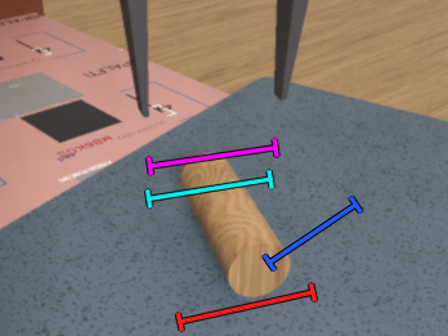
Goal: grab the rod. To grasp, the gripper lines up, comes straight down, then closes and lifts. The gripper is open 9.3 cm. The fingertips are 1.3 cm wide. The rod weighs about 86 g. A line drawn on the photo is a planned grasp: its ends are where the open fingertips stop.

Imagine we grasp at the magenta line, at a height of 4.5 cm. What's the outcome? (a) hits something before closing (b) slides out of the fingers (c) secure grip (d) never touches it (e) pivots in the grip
d
